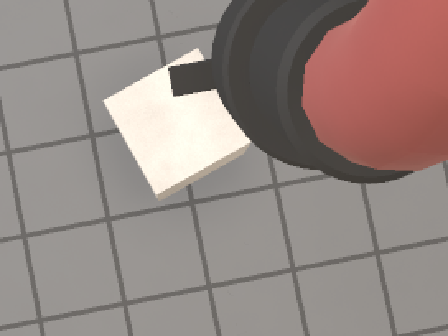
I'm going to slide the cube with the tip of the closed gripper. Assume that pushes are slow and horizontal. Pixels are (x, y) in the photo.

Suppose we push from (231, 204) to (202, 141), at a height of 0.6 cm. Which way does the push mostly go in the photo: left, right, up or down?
up

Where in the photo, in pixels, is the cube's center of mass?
(177, 128)

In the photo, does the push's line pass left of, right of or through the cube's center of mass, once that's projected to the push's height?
Right of it

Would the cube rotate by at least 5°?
Yes
